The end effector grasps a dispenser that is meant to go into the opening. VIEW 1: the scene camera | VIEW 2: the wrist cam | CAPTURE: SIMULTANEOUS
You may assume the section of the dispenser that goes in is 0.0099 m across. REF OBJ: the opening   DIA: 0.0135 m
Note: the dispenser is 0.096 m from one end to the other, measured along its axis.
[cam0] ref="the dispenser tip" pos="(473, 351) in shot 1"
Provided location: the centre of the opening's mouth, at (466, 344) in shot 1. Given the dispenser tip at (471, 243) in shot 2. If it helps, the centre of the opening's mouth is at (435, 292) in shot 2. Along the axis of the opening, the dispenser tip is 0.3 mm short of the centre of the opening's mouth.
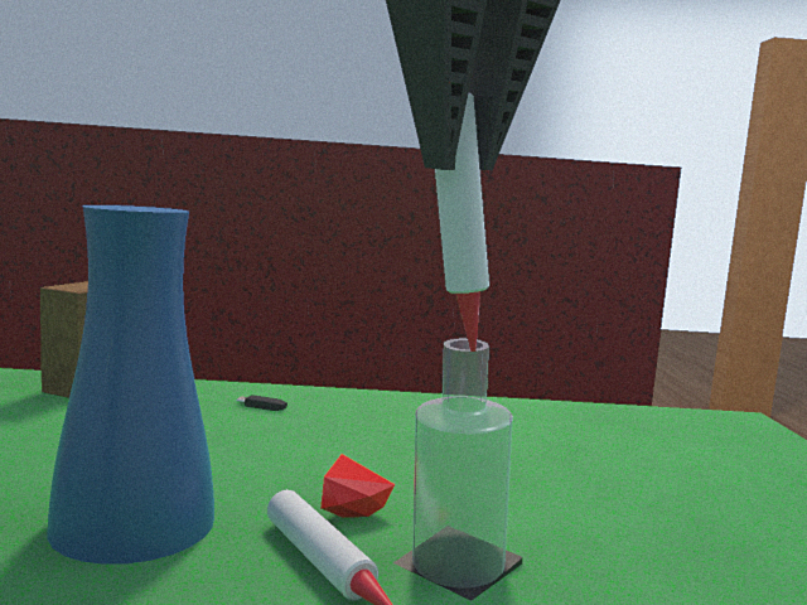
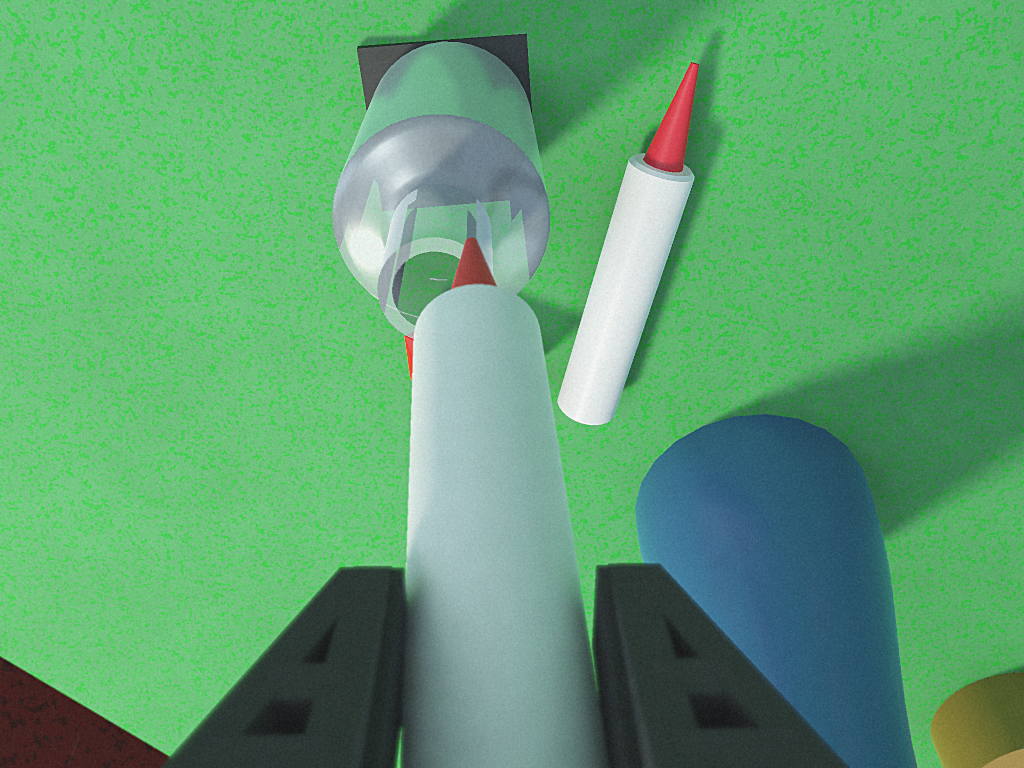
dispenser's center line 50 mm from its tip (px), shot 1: (461, 221)
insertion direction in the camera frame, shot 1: [-0.01, 0.98, 0.22]
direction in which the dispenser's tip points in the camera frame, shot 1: [0.10, 0.98, 0.16]
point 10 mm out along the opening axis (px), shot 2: (432, 321)
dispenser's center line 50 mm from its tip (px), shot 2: (485, 472)
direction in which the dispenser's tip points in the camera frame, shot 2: [-0.07, -0.61, 0.79]
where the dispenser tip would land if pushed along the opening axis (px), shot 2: (471, 242)
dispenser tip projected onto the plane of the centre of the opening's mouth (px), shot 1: (473, 351)

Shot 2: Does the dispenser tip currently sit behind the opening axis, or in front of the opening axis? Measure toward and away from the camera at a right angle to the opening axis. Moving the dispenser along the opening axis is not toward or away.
in front

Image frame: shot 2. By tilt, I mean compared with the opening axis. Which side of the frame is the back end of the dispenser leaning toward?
Right

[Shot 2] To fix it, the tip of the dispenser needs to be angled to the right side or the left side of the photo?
It needs to be angled to the right side.

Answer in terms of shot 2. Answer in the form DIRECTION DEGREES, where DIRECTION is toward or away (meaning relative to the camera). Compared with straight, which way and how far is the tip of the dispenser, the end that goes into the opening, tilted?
toward 7.2

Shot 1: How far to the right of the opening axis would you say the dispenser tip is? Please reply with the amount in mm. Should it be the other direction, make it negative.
3

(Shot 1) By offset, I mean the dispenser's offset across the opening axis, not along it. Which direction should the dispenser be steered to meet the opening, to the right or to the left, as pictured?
It should be steered to the left.
